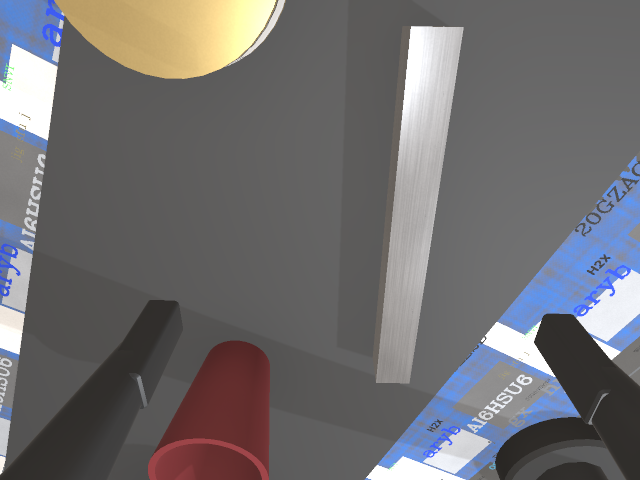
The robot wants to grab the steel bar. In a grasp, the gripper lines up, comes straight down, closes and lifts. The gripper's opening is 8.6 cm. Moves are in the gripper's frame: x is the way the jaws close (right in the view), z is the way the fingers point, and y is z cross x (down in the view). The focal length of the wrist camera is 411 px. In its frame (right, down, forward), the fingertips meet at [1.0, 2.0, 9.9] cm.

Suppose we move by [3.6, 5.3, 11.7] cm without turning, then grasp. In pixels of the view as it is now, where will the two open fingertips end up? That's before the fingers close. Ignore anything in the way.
[326, 259] and [481, 265]

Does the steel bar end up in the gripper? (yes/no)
yes

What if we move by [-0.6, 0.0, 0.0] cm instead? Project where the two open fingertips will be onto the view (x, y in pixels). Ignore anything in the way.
[158, 315] and [514, 327]

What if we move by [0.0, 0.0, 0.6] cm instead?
[189, 299] and [526, 311]
